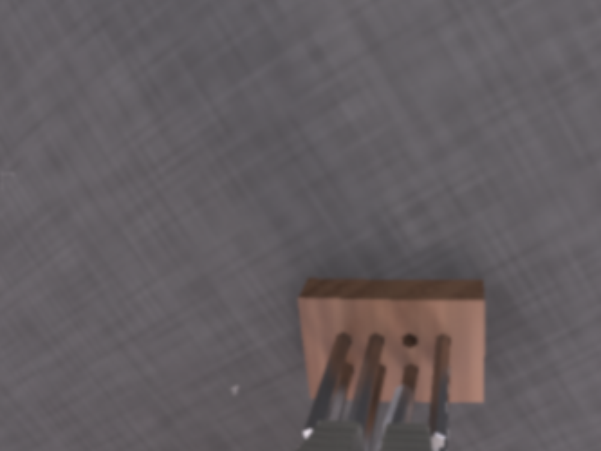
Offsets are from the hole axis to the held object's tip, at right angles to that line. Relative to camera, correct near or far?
Near
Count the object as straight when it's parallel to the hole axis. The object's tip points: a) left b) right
b
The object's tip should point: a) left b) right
a
